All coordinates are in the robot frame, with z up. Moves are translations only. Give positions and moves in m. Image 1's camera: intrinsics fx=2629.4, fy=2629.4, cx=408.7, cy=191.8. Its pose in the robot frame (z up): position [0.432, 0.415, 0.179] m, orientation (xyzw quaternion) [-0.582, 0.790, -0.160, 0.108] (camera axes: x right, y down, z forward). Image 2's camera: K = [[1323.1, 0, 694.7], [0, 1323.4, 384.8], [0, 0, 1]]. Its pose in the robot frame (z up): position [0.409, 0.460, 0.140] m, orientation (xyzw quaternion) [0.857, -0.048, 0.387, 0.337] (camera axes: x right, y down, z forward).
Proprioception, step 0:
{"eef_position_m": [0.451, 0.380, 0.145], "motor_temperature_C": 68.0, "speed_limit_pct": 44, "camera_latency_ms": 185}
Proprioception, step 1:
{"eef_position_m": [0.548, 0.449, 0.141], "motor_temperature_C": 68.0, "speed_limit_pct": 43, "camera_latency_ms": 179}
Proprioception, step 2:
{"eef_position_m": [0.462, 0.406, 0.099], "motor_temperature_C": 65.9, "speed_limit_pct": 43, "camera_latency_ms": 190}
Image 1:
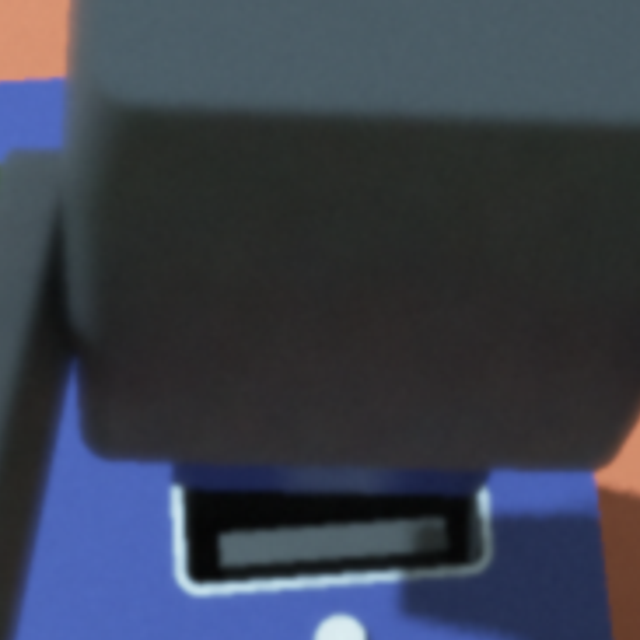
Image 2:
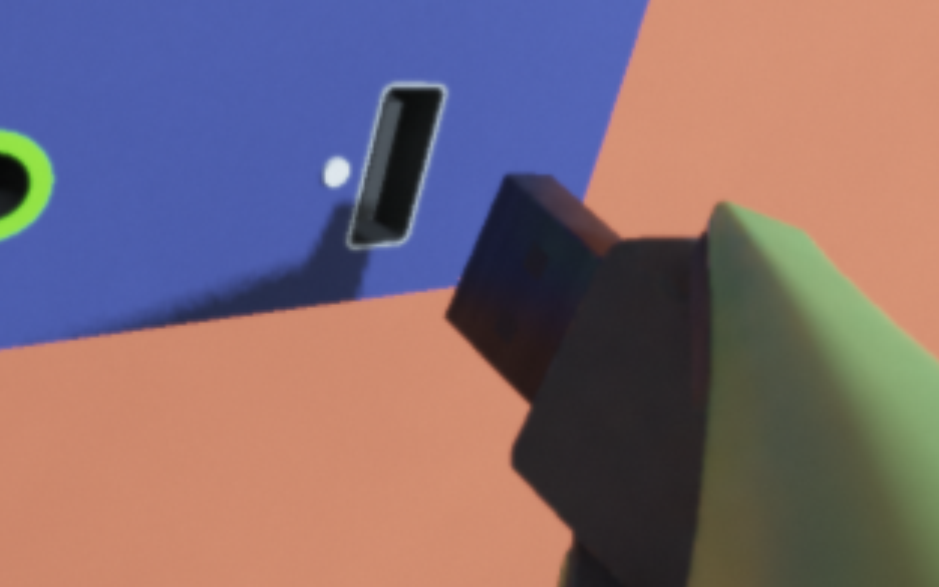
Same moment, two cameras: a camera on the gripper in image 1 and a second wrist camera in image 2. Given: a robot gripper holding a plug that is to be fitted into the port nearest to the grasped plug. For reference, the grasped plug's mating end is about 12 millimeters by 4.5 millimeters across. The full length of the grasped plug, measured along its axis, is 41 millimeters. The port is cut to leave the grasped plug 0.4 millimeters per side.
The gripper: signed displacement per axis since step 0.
[0.011, 0.026, -0.046]
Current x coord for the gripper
0.462 m
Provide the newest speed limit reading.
43%
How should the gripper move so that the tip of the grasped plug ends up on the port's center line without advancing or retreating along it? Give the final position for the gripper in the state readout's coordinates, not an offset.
[0.462, 0.406, 0.099]
